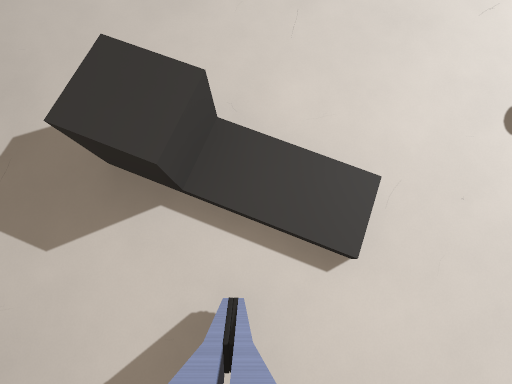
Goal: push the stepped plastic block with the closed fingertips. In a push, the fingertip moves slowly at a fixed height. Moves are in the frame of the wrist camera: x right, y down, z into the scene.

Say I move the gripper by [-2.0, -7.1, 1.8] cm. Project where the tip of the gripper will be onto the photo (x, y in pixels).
[201, 168]

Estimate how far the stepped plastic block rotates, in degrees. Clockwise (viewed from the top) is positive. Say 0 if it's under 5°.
-13
